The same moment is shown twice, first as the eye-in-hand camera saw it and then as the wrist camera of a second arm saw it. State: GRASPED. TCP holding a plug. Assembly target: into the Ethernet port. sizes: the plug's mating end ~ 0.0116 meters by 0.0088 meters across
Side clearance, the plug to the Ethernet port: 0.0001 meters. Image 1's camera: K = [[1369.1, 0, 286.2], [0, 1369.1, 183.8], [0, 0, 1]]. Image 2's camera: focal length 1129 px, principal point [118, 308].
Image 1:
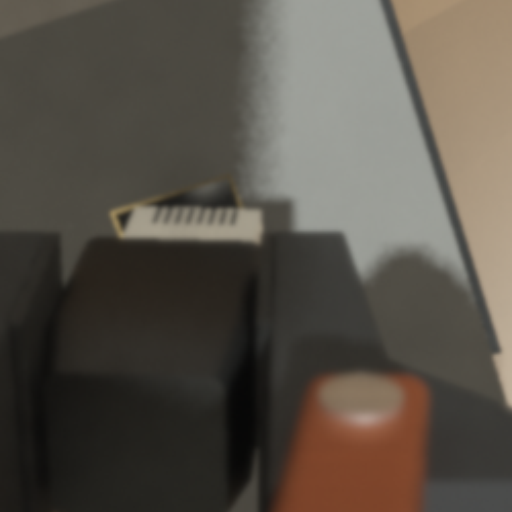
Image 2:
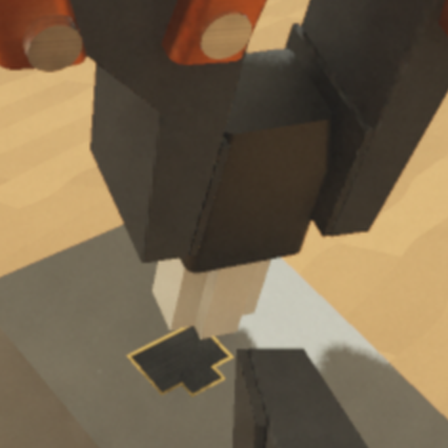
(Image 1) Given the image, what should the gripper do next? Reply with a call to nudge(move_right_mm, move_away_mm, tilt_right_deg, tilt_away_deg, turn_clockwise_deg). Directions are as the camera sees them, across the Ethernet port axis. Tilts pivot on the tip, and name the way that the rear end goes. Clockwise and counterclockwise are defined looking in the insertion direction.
nudge(-1.7, 2.3, 4, -2, -19)
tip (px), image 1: [199, 240]
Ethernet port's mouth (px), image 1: [183, 226]
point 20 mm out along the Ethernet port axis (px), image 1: [167, 315]
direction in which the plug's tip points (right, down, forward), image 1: [0.06, -0.37, 0.93]
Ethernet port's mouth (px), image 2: [180, 356]
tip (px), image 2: [202, 303]
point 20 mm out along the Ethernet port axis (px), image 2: [215, 252]
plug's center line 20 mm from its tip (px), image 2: [231, 193]
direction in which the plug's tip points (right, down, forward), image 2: [-0.11, 0.62, 0.77]
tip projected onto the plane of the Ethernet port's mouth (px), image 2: [189, 343]
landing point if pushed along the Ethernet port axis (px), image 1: [203, 208]
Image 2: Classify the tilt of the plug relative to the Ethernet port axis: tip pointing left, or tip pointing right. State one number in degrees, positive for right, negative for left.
+3
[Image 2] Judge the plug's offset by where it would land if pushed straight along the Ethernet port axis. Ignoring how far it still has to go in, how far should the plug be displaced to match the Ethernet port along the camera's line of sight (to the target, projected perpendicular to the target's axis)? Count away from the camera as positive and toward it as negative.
-2.8 mm
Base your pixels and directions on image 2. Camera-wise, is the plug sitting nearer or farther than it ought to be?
farther
